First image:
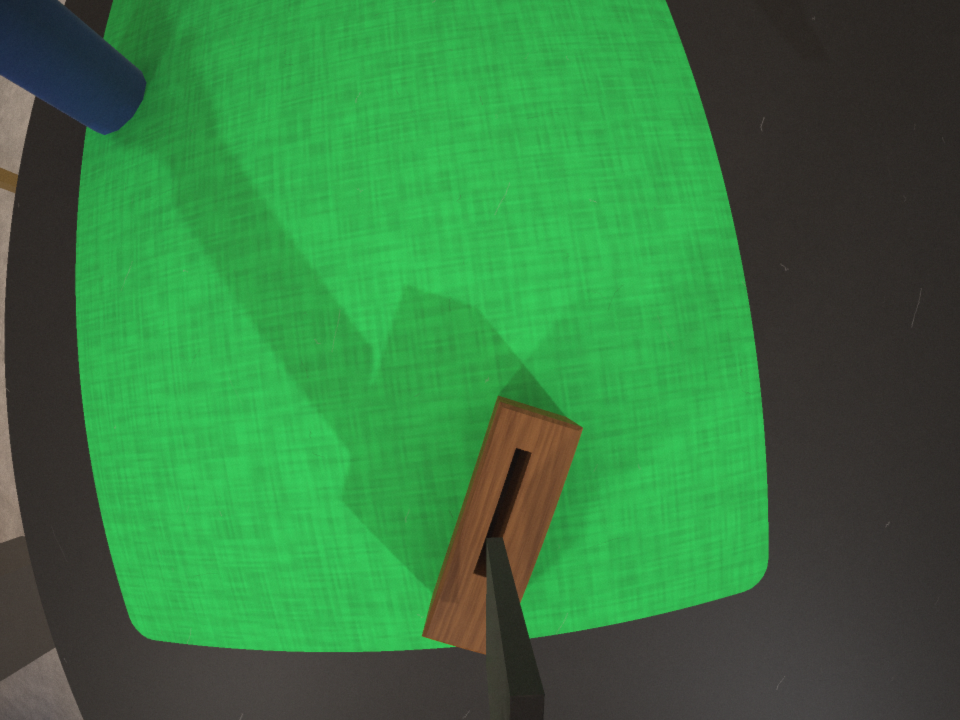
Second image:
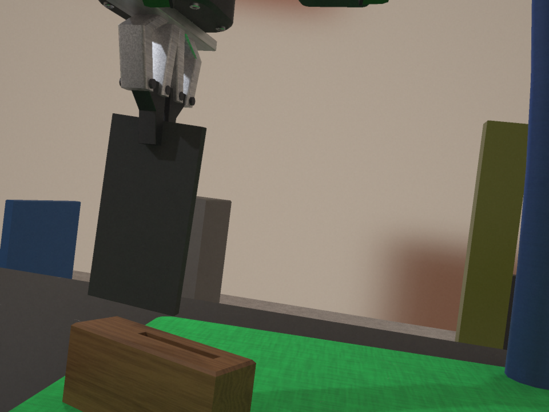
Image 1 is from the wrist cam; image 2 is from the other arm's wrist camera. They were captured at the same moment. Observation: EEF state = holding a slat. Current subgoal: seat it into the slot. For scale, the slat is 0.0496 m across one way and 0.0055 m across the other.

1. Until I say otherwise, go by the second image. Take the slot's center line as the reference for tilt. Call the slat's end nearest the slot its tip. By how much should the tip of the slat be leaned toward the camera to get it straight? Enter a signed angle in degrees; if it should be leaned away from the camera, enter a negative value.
4°
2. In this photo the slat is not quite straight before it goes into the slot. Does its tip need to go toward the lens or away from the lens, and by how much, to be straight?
Toward the lens, 4°
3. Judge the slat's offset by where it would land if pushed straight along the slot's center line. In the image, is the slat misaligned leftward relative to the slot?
Yes
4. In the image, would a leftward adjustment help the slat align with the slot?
No
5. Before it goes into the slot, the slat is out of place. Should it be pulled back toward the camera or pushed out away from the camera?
Pulled back
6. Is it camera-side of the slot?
No.
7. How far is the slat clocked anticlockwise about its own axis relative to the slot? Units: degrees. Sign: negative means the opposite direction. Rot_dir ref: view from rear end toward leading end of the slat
18
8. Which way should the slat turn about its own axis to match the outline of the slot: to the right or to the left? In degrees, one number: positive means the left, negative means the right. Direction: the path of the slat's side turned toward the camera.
18
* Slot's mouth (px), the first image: x=501, y=515
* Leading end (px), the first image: x=494, y=604
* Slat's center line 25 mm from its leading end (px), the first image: x=498, y=636
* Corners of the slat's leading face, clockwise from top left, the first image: x=486, y=537, x=502, y=537, x=501, y=664, x=486, y=665
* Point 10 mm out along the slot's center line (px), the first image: x=502, y=523
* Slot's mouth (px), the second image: x=177, y=344
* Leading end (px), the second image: x=132, y=304
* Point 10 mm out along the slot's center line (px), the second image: x=180, y=324
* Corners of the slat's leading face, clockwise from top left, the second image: x=87, y=295, x=93, y=293, x=178, y=313, x=173, y=316
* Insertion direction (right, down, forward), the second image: [-0.12, 0.99, 0.02]
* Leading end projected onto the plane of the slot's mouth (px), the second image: x=129, y=332
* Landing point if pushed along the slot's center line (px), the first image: x=493, y=587
